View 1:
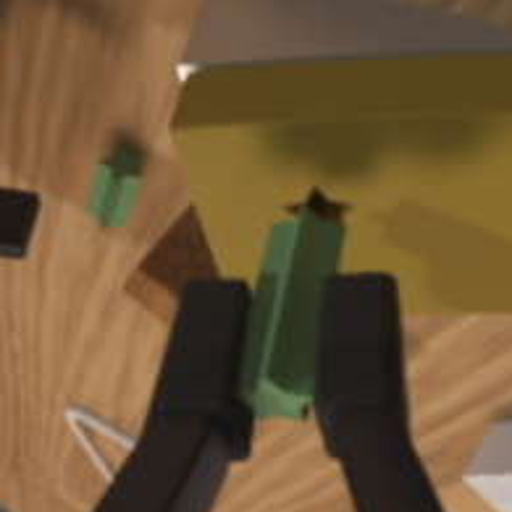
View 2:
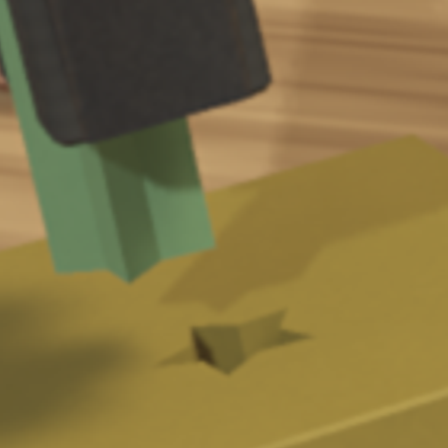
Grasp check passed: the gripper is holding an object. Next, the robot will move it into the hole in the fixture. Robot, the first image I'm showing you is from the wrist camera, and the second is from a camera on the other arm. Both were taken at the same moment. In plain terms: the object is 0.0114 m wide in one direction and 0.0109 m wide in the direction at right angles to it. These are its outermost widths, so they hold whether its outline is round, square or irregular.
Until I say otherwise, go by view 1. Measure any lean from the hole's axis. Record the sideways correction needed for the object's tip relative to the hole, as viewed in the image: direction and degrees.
Left, 4°

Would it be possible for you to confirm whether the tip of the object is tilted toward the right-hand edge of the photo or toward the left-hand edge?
It is tilted toward the right-hand edge.

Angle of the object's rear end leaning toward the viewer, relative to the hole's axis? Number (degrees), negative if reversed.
-1

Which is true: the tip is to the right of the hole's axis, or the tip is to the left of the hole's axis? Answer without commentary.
left

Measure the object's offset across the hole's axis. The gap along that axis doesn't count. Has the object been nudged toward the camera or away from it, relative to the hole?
Toward it

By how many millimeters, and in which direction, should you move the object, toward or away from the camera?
5.1 mm away from the camera
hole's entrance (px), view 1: (320, 213)
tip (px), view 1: (310, 232)
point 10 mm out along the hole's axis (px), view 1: (314, 262)
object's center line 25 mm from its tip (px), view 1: (280, 373)
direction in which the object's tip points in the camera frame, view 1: [0.08, -0.82, 0.56]
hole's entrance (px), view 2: (234, 342)
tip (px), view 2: (138, 250)
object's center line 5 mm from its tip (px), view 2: (123, 185)
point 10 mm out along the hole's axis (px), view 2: (204, 212)
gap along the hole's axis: 8.6 mm
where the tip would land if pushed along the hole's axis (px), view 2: (165, 362)
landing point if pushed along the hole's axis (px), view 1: (316, 190)

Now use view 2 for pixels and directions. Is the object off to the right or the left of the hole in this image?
The left
